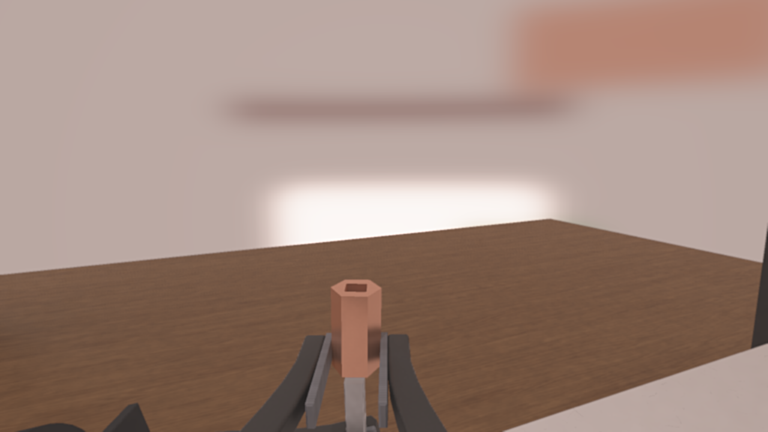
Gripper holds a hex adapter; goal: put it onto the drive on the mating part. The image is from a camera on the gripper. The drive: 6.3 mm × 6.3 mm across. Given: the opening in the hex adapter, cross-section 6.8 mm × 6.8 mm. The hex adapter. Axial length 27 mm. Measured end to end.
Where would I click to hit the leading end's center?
x=356, y=366

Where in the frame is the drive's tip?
x=354, y=378

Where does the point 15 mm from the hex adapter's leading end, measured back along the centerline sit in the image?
x=356, y=323

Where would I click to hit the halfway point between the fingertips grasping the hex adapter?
x=357, y=341

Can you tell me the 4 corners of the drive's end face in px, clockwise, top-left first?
x=346, y=373, x=364, y=373, x=363, y=384, x=343, y=383

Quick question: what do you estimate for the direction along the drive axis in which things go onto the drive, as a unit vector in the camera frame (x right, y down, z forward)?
[0.02, 0.98, 0.21]

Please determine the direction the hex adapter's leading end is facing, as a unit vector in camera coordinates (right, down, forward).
[-0.01, 0.97, 0.22]

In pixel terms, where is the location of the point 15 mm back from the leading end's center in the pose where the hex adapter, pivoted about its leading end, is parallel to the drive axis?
x=354, y=323

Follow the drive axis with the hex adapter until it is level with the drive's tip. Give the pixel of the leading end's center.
x=356, y=384

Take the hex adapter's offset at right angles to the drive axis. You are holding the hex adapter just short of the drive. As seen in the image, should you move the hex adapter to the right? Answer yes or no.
No

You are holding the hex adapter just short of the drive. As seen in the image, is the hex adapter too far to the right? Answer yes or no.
Yes

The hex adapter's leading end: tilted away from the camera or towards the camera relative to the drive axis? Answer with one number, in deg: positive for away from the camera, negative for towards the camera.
+1.1

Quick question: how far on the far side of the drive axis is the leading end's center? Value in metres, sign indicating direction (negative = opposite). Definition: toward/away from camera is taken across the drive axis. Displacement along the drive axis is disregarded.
-0.0038

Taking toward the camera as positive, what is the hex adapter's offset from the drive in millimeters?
3.8 mm
